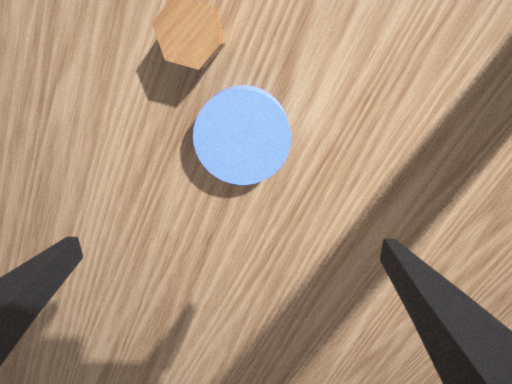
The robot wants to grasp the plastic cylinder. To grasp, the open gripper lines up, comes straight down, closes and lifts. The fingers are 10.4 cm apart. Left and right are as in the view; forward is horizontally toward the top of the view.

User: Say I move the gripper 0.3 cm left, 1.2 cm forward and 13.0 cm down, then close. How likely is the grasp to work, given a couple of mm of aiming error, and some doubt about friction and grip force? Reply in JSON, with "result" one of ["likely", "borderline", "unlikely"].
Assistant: {"result": "likely"}

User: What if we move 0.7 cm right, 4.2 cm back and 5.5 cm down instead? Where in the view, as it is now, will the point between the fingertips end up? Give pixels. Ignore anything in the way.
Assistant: [254, 254]

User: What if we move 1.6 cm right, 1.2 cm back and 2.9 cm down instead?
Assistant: [272, 232]

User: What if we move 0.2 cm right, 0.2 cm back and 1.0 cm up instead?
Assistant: [234, 268]

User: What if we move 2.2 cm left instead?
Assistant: [165, 247]
